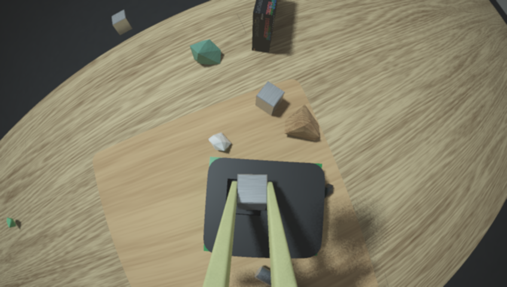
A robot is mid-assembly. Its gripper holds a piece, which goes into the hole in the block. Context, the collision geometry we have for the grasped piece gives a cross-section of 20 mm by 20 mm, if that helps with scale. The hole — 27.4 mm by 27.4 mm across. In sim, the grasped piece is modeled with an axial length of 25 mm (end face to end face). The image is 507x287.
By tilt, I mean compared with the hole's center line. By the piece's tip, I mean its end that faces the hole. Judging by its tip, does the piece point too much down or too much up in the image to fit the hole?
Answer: down

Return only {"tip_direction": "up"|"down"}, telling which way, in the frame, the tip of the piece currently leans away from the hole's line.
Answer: {"tip_direction": "down"}

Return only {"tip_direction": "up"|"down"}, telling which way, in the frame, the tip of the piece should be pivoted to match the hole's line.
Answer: {"tip_direction": "up"}

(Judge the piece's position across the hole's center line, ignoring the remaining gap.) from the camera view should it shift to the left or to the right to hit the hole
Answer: to the left

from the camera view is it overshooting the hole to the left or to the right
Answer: to the right

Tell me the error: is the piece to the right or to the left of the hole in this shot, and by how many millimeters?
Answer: To the right, 6.1 millimeters
